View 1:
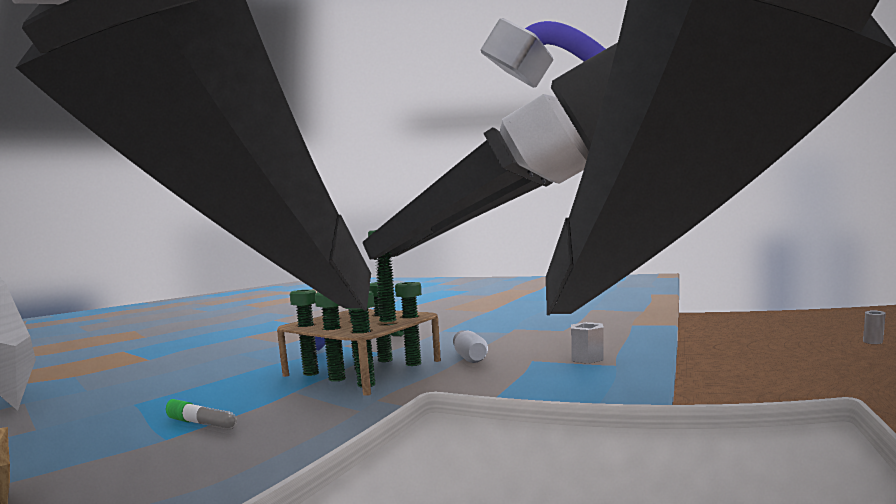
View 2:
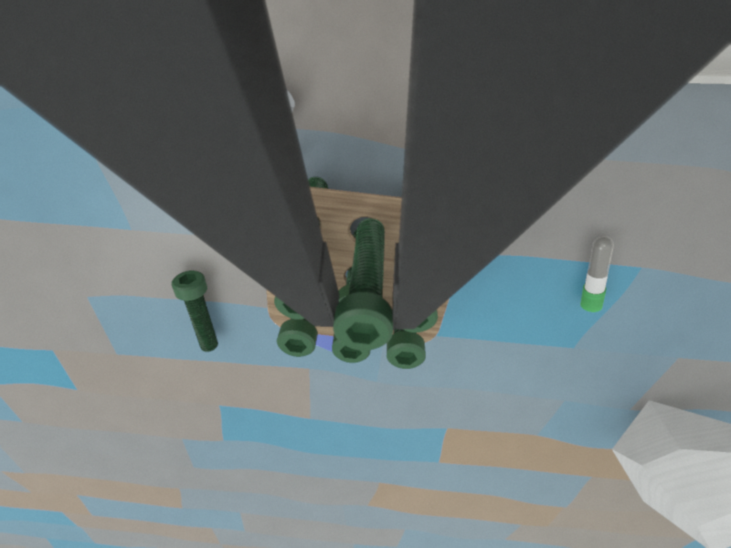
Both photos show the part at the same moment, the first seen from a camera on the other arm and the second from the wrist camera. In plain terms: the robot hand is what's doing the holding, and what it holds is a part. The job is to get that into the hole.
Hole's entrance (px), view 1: [387, 323]
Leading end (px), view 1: [388, 320]
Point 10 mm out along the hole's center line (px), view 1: [386, 308]
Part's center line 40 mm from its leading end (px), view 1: [383, 259]
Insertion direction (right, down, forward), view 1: [0.06, 1.00, 0.03]
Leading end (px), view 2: [371, 229]
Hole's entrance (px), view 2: [364, 231]
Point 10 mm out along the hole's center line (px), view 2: [363, 244]
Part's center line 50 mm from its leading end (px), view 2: [364, 312]
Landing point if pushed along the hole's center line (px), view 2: [371, 226]
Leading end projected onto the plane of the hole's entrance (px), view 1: [388, 324]

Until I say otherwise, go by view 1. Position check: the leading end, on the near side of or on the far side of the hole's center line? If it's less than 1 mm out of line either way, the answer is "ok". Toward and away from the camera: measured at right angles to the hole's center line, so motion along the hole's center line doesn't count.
Near side

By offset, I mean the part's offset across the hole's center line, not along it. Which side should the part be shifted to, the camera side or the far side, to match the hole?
The far side, 3.7 mm.
